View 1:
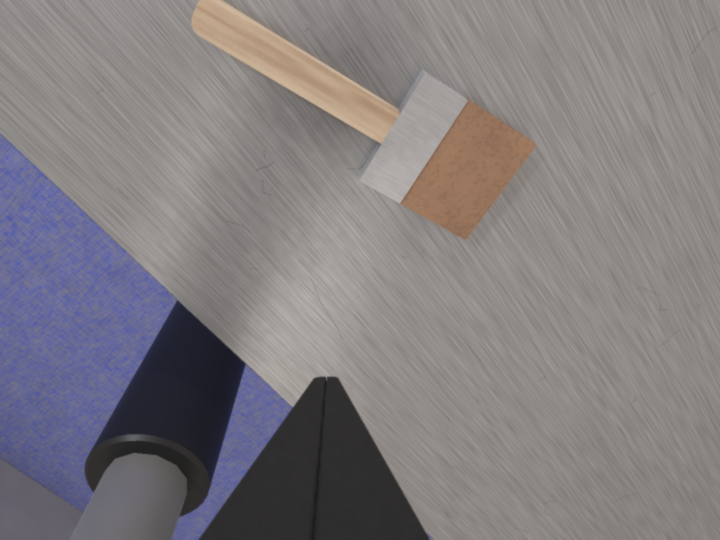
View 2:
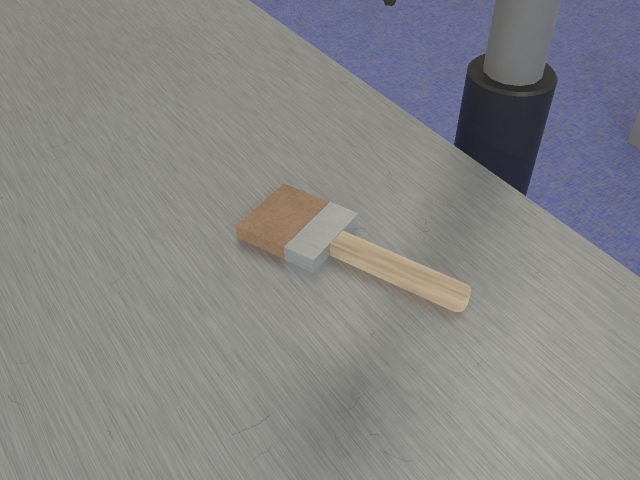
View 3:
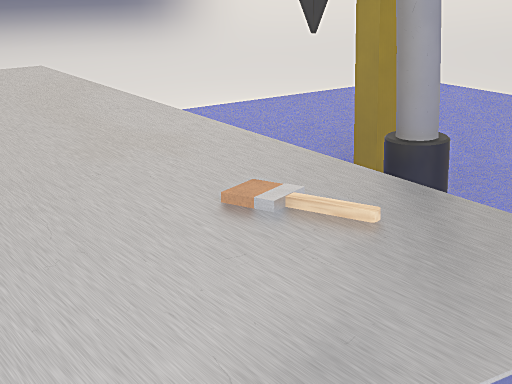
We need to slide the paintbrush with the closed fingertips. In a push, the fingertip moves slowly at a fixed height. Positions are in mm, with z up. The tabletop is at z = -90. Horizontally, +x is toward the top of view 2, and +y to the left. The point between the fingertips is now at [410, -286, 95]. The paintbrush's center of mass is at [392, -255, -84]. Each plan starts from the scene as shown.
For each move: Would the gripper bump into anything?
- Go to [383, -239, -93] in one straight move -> Yes.
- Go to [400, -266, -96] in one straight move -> Yes.
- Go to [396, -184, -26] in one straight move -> No.
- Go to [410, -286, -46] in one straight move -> No.
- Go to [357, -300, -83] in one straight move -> Yes.
